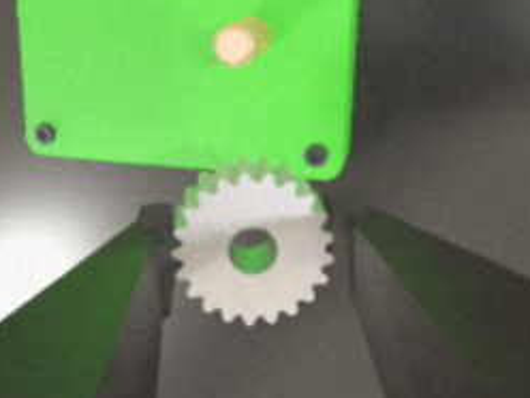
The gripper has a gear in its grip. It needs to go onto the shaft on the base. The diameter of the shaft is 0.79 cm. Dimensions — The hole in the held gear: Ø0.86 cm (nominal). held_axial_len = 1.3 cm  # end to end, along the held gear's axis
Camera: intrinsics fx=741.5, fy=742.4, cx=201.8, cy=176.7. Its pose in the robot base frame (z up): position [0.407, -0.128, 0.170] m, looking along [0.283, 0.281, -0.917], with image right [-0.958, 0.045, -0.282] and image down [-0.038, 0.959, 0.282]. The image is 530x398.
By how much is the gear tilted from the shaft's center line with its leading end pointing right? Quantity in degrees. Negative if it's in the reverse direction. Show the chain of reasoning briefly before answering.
Leading end at [249, 226]
10 mm back along its center line: [252, 245]
If it were straight, that would be at [236, 246]
The difference has a component of 15.2 px right
At about 5.63 px/mm, that's 15.2 / 5.63 = 2.7 mm
Its tail end leans asin(2.7 / 10) = 16° that way, so its leading end points left
=> -16
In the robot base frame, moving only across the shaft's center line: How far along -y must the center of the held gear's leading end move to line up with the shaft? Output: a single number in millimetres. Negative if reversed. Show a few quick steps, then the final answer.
Move right ≈ -6.1 mm, along [-1.00, 0.05, 0.00]
Move toward the bottom of the picture ≈ -31.9 mm, along [0.05, 1.00, 0.00]
y: -6.1 × 0.05 + -31.9 × 1.0 = -32.2 mm
=> 32.2
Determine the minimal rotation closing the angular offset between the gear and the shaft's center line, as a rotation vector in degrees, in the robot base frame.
[0, 16, 0]
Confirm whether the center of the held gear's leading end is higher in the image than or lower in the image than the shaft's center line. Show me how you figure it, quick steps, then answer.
Leading end at [249, 226], shaft at [232, 46]
Gap along the axis ≈ 9.8 mm
Pushed straight on, it lands at [260, 209]
Its miss has a component of 160.8 px toward the bottom of the picture
Scale that way ≈ 5.04 px/mm
Offset = 160.8 / 5.04 = 31.9 mm
=> lower
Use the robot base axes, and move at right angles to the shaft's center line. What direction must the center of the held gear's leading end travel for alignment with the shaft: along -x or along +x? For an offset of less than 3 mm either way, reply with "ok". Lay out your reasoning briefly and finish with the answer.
Move right ≈ -6.1 mm, along [-1.00, 0.05, 0.00]
Move toward the bottom of the picture ≈ -31.9 mm, along [0.05, 1.00, 0.00]
x: -6.1 × -1.0 + -31.9 × 0.05 = 4.5 mm
=> +x
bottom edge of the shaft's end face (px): [232, 62]
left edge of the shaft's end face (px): [217, 45]
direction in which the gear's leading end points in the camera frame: [0.01, -0.28, 0.96]
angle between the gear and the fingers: 0°
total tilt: 16°
